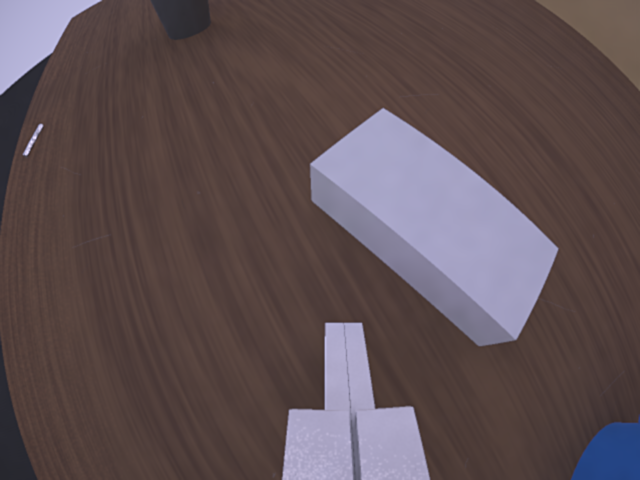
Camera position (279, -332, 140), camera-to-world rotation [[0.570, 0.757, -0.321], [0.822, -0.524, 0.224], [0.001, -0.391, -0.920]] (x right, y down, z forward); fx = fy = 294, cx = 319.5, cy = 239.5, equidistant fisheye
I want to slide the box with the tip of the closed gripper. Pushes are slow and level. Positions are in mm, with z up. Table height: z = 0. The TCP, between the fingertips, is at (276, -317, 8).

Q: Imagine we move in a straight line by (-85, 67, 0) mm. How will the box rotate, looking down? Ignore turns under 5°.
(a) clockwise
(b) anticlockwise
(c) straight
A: a

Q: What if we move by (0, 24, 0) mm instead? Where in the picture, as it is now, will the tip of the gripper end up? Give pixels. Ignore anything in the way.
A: (383, 304)

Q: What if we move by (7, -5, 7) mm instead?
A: (343, 352)

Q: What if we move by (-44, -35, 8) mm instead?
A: (221, 292)

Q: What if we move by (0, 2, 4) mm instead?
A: (347, 331)

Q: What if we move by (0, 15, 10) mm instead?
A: (372, 312)

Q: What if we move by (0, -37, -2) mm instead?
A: (273, 380)
